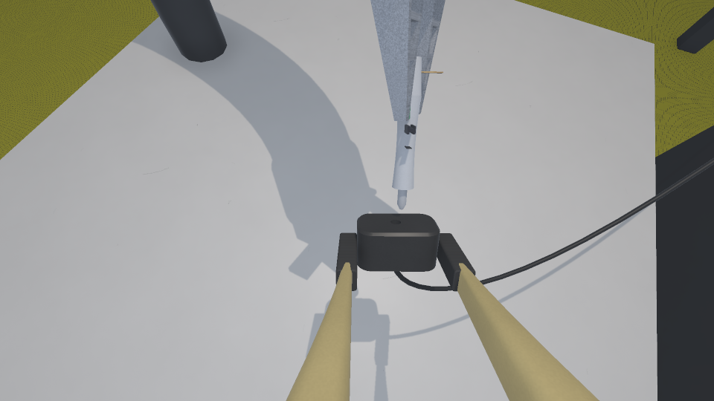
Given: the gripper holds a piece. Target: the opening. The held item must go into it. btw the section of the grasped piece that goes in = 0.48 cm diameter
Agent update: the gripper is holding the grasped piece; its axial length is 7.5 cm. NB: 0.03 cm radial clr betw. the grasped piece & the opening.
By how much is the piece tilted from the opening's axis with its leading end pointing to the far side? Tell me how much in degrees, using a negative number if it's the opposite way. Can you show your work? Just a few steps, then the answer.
Leading end at (401, 209)
30 mm back along its center line: (405, 154)
If it were straight, that would be at (405, 154)
The difference has a component of 1.0 px to the far side
At about 0.47 px/mm, that's 1.0 / 0.47 = 2.1 mm
Its tail end leans asin(2.1 / 30) = 4° that way, so its leading end points to the near side
Final answer: -4
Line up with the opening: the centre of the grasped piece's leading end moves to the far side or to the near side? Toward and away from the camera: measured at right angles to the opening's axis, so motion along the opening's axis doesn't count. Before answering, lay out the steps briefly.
Leading end at (401, 209), opening at (395, 222)
Gap along the axis ≈ 5.8 mm
Pushed straight in, it lands at (400, 218)
Its miss has a component of 3.8 px to the far side
Scale that way ≈ 0.81 px/mm
Offset = 3.8 / 0.81 = 4.7 mm
Final answer: near side
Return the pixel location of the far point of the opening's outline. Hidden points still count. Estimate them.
(395, 219)
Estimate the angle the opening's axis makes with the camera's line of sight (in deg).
64°
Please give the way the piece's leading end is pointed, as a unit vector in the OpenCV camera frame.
[-0.02, 0.95, 0.32]
